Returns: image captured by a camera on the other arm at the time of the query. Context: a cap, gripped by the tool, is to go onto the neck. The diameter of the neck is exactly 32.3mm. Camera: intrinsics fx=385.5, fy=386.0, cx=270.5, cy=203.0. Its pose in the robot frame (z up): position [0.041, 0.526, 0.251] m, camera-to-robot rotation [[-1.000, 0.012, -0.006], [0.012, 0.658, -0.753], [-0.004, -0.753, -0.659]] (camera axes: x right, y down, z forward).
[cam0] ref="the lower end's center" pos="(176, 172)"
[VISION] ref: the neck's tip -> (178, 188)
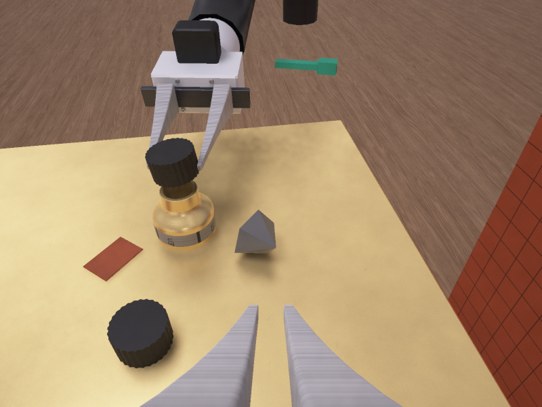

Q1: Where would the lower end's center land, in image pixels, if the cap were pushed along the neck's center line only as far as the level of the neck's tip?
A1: (178, 183)
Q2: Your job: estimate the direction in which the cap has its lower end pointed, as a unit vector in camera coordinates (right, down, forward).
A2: [0.11, 0.75, 0.65]
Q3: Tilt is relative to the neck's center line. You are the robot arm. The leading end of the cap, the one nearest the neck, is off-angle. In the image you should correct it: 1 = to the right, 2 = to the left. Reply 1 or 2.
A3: 2
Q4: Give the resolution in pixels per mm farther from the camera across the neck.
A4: 0.7
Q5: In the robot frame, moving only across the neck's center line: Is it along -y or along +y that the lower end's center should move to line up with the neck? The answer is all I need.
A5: +y
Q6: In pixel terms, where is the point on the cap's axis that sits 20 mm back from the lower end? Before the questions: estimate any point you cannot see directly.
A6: (170, 153)
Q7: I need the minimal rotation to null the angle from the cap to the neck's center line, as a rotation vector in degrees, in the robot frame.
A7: [0, -6, 0]
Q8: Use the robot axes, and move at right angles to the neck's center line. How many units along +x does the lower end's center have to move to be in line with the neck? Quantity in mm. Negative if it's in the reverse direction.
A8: -0.9
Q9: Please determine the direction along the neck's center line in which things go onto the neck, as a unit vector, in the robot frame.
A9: [0.00, 0.00, -1.00]
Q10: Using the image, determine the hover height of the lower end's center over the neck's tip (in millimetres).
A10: 11.1 mm
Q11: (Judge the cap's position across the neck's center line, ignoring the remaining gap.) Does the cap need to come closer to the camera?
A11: Yes.
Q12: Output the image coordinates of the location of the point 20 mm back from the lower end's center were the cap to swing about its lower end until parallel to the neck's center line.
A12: (172, 152)
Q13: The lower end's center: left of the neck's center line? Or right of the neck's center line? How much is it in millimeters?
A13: right, 1.3 mm
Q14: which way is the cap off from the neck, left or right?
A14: right
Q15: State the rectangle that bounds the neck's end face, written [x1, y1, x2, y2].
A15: [159, 177, 196, 200]
